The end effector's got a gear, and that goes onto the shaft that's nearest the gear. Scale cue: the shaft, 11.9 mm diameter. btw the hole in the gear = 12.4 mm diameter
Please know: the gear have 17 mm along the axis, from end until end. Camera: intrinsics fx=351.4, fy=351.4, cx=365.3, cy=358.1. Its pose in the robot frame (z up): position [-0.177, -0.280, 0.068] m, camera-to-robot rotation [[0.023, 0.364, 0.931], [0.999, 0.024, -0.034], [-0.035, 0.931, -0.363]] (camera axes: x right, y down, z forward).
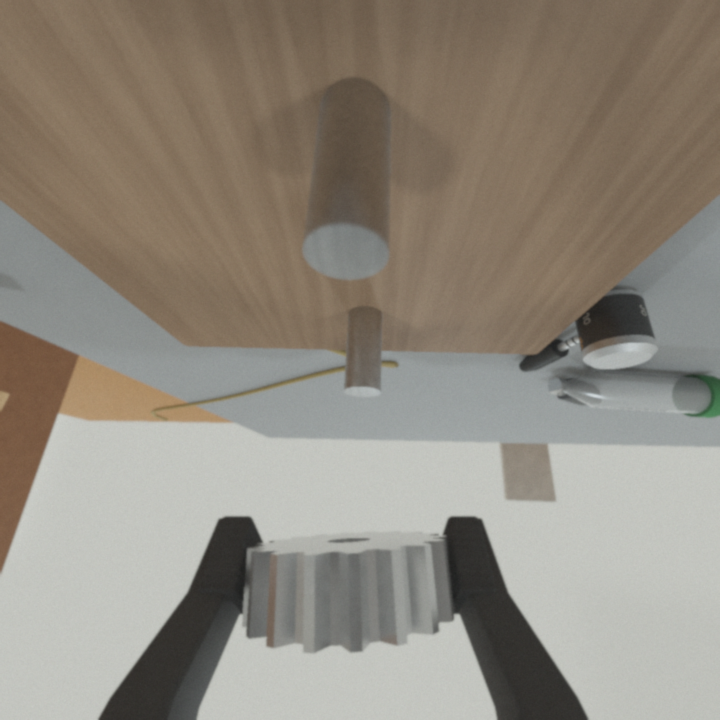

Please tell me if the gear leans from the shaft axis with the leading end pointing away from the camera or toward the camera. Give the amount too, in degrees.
Away, 0.9°
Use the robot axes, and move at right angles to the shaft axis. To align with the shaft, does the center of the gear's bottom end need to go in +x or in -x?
-x
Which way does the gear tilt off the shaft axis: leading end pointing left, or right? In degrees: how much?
Left, 4.6°
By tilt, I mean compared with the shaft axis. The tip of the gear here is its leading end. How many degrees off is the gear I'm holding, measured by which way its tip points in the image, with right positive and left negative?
-4.6°
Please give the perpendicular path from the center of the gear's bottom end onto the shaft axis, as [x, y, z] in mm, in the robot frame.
[-3.0, 2.2, 0.0]
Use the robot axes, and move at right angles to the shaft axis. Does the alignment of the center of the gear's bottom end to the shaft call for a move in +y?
Yes
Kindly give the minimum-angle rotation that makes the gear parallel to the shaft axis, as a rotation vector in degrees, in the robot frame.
[5, 1, 0]
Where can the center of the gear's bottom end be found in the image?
(348, 540)
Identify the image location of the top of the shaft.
(362, 392)
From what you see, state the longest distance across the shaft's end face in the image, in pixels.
37 px
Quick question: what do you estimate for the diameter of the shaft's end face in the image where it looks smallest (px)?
10 px
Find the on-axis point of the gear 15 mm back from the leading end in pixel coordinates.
(350, 602)
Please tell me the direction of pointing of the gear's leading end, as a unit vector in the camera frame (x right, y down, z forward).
[-0.05, -0.93, 0.37]
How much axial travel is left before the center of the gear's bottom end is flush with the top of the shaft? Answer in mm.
42.9 mm
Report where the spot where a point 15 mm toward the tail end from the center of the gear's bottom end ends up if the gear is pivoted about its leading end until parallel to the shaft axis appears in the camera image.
(346, 602)
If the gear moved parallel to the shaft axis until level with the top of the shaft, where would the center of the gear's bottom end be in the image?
(355, 394)
